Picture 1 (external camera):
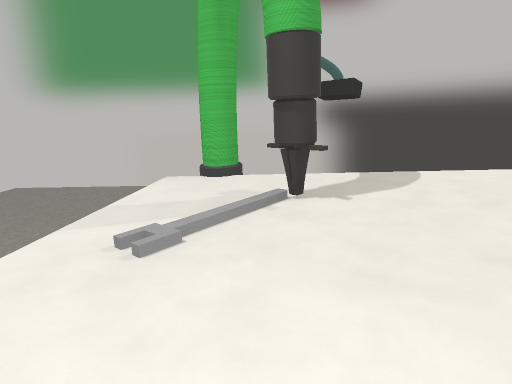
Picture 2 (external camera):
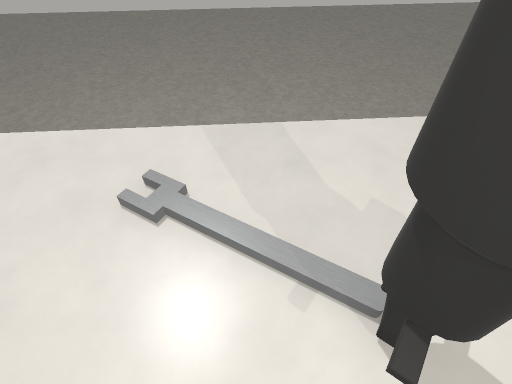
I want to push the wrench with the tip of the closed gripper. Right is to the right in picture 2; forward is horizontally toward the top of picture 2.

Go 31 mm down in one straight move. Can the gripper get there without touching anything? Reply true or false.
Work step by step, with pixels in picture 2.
Path of the gripper's tip: (390, 332) to (376, 347)
Height above the table: 5 mm to -26 mm
After 6 mm, a finger hits the table at (397, 343).
Answer: false
